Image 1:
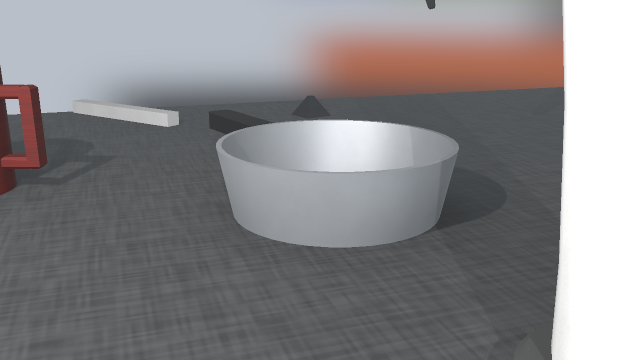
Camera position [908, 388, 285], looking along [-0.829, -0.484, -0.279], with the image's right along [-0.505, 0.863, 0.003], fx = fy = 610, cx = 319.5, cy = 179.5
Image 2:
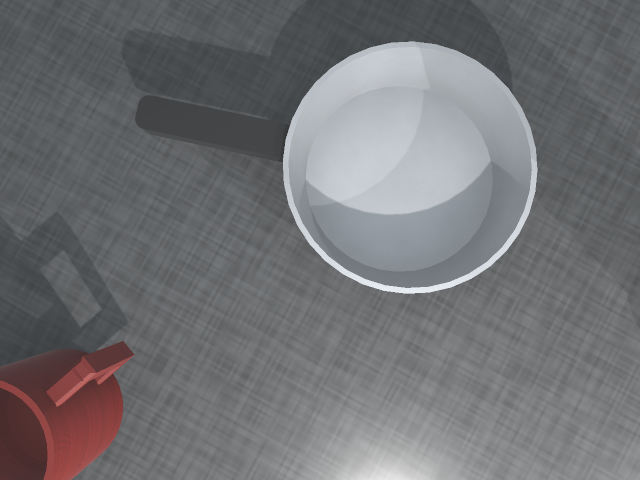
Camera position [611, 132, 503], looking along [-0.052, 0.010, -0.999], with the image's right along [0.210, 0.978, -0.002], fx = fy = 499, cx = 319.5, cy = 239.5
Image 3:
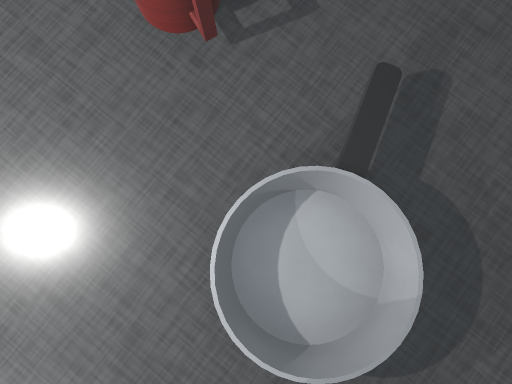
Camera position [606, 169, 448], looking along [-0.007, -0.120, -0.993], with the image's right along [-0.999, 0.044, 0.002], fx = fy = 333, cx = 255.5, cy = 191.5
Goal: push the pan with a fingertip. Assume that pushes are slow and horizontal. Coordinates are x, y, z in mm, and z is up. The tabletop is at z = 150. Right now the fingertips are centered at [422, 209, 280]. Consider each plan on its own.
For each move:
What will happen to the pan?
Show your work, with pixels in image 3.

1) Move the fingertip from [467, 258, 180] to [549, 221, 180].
Center of mass: [312, 259]
Path: [439, 341] to [329, 296]
Looking along the push, its line passes 21 mm left of the center of mass.
Pushing on the left turns it clockwise.
Answer: It slides, and turns clockwise by about 15° (seen from above).

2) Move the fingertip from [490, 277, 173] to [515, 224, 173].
Center of mass: [312, 259]
Path: [408, 365] to [370, 295]
Looking along the push, its line passes 27 mm right of the center of mass.
Pushing on the right turns it counterclockwise.
Answer: It slides, and turns counterclockwise by about 10° (seen from above).

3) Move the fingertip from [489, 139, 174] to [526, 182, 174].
Center of mass: [312, 259]
Path: [393, 189] to [354, 243]
Looking along the push, its line passes 18 mm left of the center of mass.
Pushing on the left turns it clockwise.
Answer: It slides, and turns clockwise by about 5° (seen from above).

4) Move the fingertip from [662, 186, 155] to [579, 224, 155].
Center of mass: [312, 259]
Path: [190, 255] to [289, 295]
Looking along the push, its line passes 36 mm right of the center of mass.
Pushing on the right turns it counterclockwise.
Answer: It slides, and turns counterclockwise by about 20° (seen from above).

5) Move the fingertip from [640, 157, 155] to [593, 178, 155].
Center of mass: [312, 259]
Path: [215, 220] to [269, 241]
Looking along the push, its line passes 1 mm left of the center of mass.
That leaves almost no lever to turn it.
Answer: It slides along with almost no turn.
